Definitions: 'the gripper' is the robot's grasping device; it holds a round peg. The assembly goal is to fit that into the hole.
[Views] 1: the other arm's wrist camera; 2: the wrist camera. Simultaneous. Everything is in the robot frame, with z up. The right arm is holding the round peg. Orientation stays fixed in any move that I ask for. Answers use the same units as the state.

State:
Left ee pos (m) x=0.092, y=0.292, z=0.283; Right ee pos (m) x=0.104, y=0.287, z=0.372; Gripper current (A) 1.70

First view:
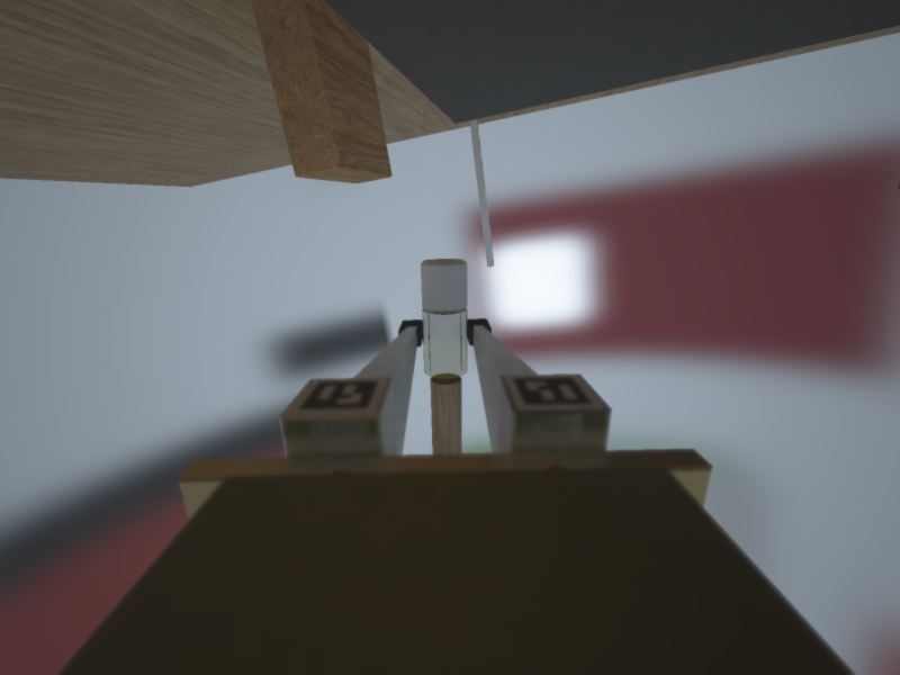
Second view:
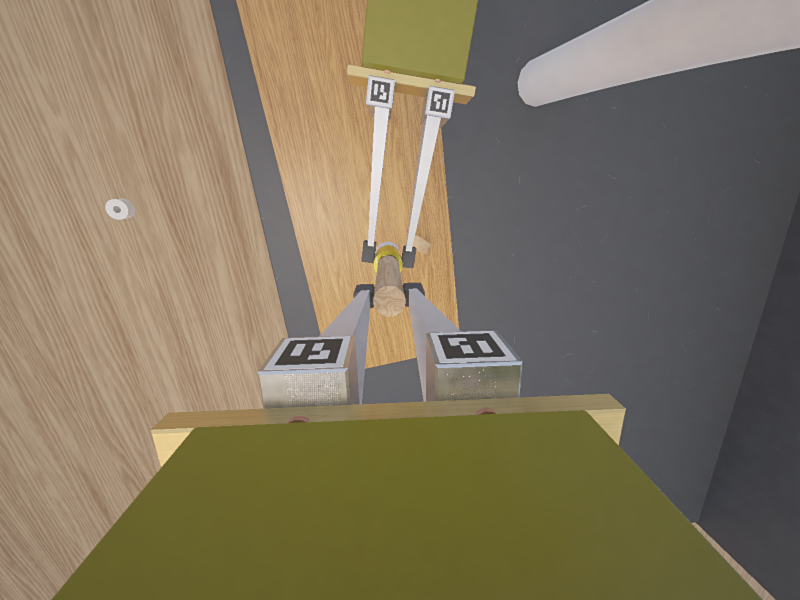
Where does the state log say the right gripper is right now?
x=0.104, y=0.287, z=0.372

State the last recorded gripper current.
1.70 A
